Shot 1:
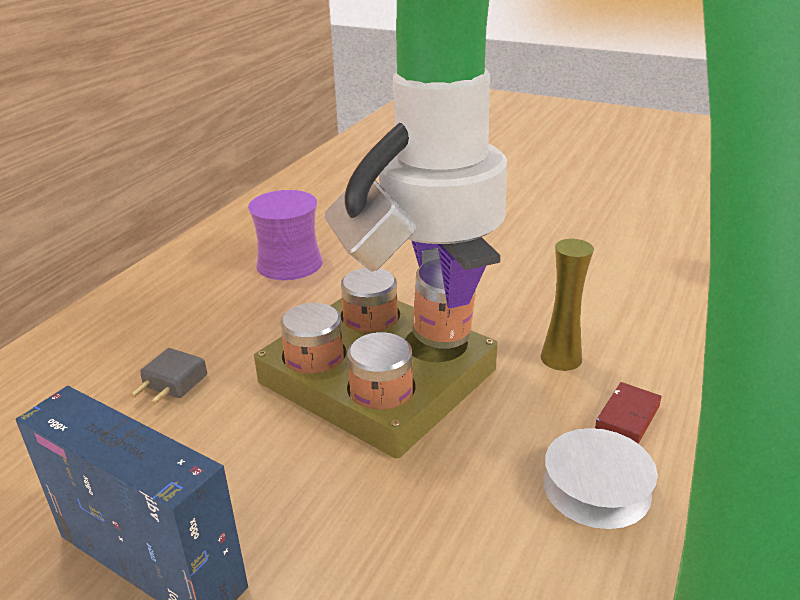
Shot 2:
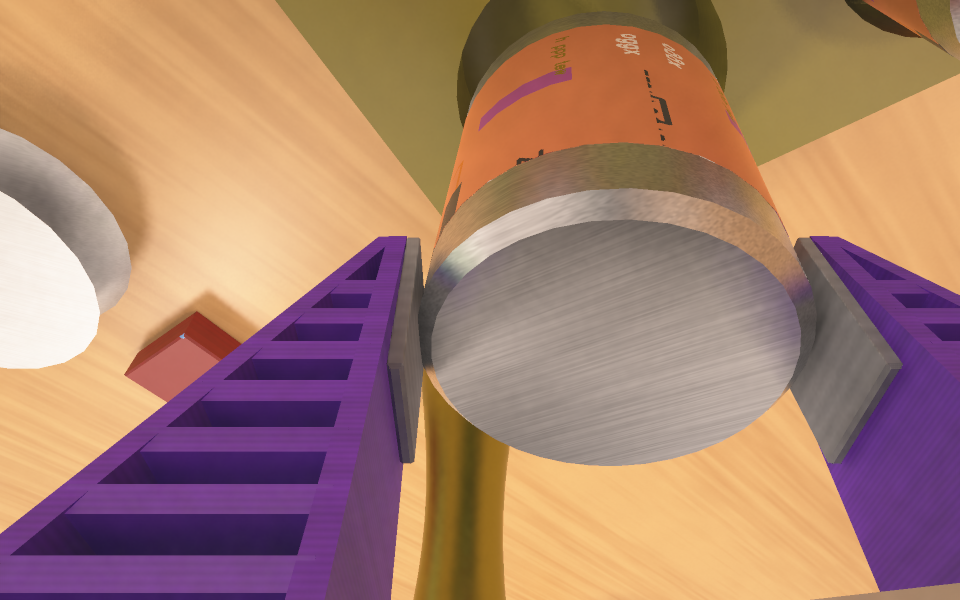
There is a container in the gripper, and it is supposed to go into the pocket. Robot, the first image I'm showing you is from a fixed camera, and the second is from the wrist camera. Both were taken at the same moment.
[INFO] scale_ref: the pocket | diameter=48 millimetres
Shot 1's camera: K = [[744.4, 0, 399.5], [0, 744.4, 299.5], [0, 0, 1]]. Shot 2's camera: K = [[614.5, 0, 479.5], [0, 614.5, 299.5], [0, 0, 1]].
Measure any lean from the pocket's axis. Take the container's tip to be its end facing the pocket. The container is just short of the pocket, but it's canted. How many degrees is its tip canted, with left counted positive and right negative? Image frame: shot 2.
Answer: -5°
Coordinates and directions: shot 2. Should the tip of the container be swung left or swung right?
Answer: It should be swung left.
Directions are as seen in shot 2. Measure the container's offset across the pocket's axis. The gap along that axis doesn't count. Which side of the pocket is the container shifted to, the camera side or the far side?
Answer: The far side, 4 mm.
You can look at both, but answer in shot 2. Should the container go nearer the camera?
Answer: Yes
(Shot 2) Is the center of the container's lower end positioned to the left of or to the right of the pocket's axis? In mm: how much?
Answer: 2 mm left
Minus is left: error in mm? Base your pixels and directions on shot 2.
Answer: -2 mm
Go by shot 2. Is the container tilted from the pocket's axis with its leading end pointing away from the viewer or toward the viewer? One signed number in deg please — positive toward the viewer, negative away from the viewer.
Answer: 1
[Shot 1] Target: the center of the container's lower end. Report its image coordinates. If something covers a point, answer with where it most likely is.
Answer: (441, 332)
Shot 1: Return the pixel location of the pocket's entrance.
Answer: (435, 343)
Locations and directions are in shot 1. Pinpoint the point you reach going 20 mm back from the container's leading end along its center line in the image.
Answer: (443, 310)
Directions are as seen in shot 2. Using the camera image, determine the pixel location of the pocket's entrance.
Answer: (589, 94)
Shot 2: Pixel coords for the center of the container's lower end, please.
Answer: (590, 139)
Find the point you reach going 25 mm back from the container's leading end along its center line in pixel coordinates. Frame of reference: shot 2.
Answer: (596, 223)
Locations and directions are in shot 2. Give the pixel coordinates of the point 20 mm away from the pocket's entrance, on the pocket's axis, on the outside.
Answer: (603, 145)
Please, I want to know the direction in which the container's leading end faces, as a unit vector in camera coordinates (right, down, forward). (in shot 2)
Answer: [0.10, -0.67, 0.73]
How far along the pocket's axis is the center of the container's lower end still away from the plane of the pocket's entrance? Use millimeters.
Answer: 9 mm
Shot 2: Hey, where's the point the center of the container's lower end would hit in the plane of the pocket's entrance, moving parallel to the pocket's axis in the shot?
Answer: (585, 117)
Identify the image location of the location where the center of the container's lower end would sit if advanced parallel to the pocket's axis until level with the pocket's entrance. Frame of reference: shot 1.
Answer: (441, 342)
